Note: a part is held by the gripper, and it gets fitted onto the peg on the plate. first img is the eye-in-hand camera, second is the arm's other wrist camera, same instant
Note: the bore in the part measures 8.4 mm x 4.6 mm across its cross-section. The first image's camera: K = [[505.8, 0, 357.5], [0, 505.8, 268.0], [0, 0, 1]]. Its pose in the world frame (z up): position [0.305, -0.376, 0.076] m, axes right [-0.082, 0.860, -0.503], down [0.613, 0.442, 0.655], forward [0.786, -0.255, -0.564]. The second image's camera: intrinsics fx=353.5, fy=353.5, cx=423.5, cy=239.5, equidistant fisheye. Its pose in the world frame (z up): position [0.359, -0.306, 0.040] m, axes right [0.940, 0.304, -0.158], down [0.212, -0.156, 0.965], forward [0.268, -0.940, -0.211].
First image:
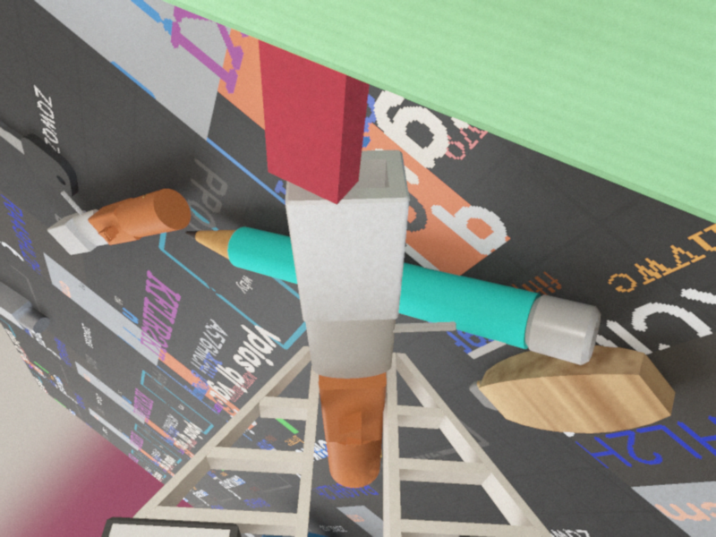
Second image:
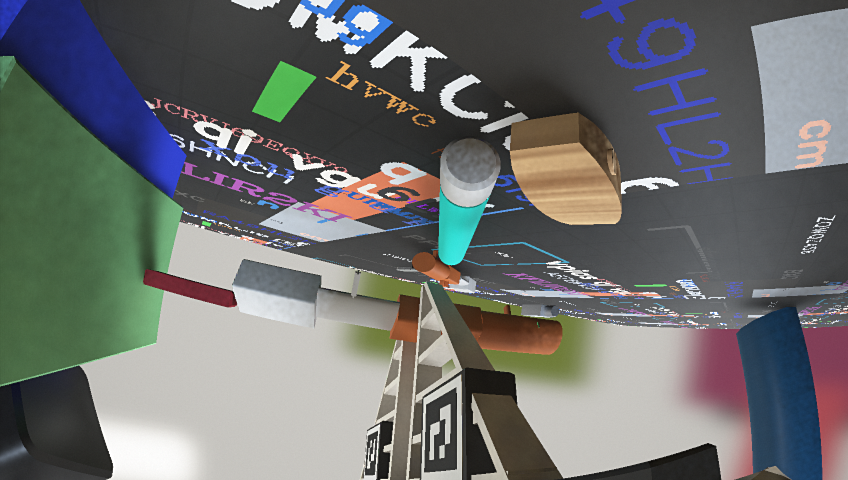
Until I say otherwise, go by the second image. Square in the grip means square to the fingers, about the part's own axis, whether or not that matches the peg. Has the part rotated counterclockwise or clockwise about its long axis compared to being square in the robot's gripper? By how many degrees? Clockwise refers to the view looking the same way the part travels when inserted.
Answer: clockwise, 4 deg
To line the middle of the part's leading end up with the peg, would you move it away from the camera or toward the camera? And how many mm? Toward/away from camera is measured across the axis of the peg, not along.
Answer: away, 1.7 mm
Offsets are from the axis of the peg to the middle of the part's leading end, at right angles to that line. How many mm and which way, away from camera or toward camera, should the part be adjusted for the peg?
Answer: 1.7 mm away from the camera.
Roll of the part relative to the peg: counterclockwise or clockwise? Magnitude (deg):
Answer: clockwise, 32 deg
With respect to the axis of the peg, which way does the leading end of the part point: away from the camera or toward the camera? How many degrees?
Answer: away, 6 deg
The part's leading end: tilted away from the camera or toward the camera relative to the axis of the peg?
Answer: away
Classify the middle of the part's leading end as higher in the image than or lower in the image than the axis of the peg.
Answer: higher
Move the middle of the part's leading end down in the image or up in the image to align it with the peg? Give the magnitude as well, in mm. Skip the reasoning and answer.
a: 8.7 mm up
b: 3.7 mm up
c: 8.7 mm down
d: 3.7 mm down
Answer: d
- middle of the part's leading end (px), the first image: (346, 174)
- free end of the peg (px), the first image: (313, 181)
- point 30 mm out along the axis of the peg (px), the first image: (310, 337)
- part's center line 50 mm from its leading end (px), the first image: (352, 399)
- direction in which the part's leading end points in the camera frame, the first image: [-0.01, -0.65, -0.76]
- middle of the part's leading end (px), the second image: (240, 285)
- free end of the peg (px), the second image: (235, 300)
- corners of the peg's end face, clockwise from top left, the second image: (233, 294), (239, 294), (237, 305), (231, 305)
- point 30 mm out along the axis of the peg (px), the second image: (350, 324)
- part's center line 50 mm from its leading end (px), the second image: (437, 323)
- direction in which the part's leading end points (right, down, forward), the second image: [-0.97, -0.19, -0.17]
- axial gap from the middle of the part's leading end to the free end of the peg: 1.0 mm
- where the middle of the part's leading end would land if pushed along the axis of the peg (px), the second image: (236, 285)
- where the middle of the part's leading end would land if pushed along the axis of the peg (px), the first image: (347, 166)
